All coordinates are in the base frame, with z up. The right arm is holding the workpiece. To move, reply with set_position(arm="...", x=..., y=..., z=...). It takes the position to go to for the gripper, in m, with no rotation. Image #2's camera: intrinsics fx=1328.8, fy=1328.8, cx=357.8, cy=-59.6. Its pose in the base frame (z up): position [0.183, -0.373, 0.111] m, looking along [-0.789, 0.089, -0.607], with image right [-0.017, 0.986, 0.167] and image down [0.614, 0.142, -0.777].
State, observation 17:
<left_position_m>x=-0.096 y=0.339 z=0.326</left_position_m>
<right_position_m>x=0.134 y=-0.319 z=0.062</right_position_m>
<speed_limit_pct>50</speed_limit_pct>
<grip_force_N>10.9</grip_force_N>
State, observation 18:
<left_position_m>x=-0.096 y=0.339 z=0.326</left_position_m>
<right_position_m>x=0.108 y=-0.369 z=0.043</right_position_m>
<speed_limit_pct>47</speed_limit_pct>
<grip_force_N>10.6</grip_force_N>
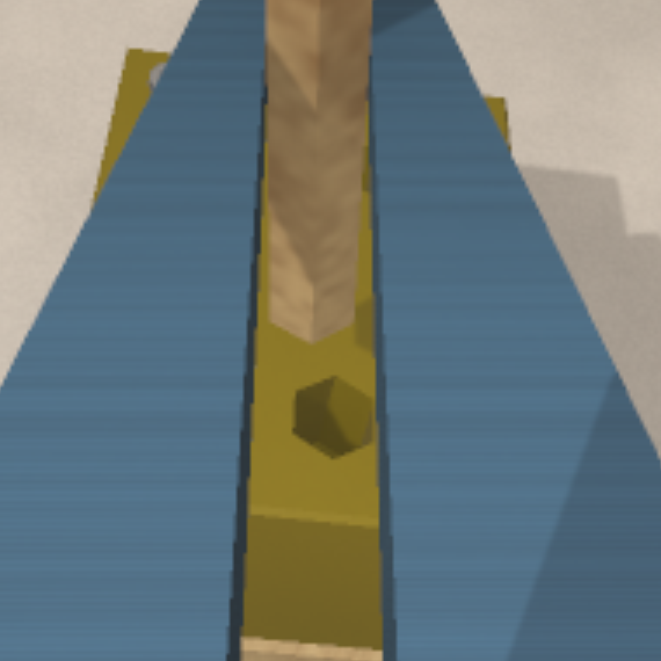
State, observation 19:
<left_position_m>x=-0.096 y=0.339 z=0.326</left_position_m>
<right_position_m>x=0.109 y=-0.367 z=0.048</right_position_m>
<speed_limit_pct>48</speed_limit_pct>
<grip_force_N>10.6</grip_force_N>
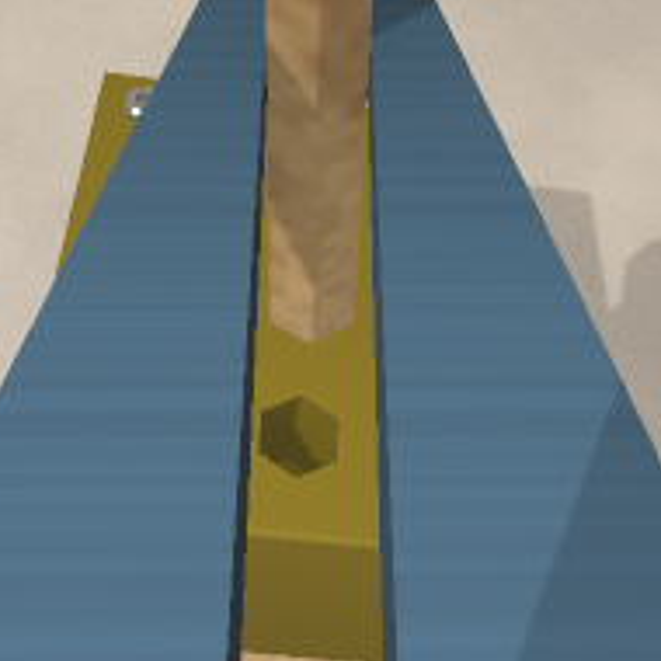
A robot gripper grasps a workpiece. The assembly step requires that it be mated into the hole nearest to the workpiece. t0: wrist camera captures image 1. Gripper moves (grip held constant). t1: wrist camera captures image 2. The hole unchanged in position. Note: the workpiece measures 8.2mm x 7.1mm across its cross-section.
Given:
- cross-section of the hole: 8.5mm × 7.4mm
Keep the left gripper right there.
set_position(arm="left", x=-0.096, y=0.339, z=0.326)

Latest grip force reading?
10.6 N

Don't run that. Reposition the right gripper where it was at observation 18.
set_position(arm="right", x=0.108, y=-0.369, z=0.043)
